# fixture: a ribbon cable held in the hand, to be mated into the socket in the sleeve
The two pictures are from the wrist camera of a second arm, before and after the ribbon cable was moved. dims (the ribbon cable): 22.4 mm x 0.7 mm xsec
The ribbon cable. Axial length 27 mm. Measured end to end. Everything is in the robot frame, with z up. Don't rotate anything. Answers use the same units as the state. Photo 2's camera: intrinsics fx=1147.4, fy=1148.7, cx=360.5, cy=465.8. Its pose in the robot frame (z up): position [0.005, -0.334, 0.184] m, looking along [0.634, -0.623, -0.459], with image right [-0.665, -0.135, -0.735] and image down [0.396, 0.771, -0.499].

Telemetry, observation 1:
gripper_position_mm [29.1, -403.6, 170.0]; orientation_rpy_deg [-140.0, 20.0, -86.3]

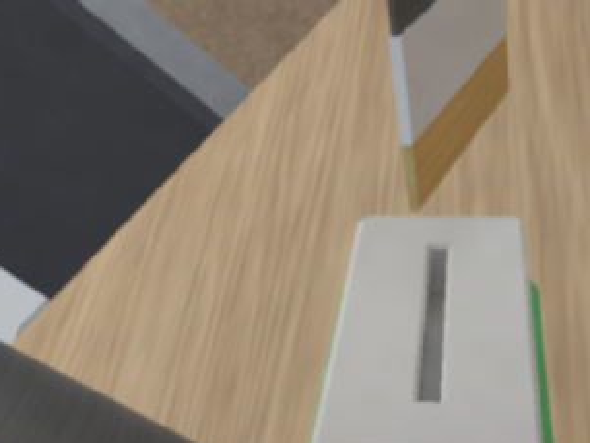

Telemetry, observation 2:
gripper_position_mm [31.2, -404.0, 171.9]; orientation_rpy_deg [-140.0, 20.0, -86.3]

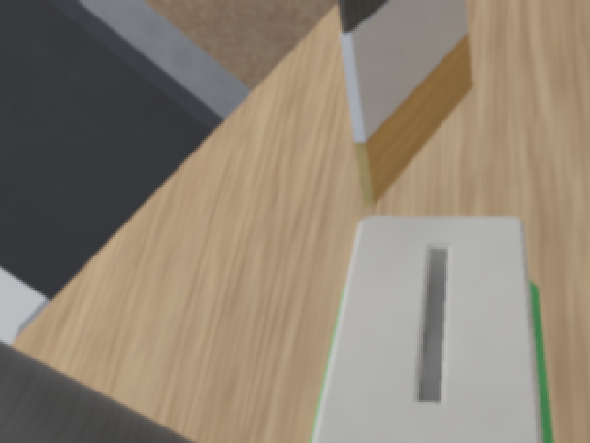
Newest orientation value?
[-140.0, 20.0, -86.3]
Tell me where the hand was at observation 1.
[29.1, -403.6, 170.0]
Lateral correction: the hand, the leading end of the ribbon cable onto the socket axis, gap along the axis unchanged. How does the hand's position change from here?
[-1.6, 3.6, -0.1]
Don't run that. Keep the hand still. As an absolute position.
[31.2, -404.0, 171.9]
